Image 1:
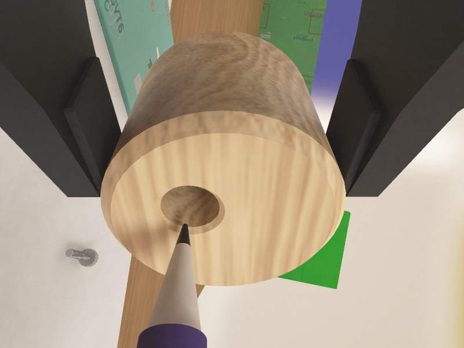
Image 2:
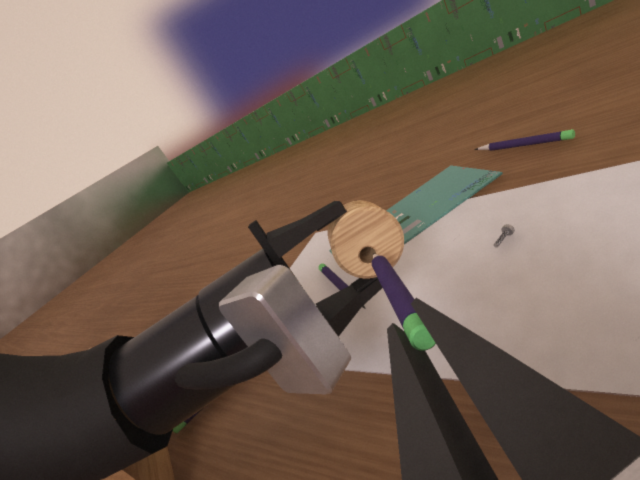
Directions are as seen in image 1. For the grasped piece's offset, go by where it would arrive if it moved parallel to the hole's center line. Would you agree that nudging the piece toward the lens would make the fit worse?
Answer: No

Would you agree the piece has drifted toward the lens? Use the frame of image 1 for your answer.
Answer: No

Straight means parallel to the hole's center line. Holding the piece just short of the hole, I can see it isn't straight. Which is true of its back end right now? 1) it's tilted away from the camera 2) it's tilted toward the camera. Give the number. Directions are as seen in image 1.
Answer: 2
